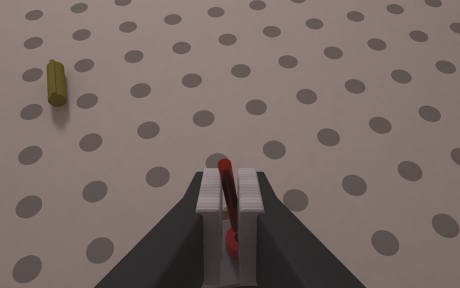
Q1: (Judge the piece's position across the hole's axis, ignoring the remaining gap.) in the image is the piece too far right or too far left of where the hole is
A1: too far left
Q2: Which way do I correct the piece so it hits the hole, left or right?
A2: right
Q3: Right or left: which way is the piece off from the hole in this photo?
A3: It's off to the left.
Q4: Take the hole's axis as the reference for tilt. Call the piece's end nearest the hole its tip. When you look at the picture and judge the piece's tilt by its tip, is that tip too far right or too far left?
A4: The tip is too far right.
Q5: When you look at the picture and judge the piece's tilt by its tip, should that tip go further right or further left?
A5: The tip should go further left.
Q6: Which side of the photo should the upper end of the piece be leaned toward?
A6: The right.
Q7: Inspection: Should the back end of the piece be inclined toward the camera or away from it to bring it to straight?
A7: The back end should be inclined 2° toward the camera.
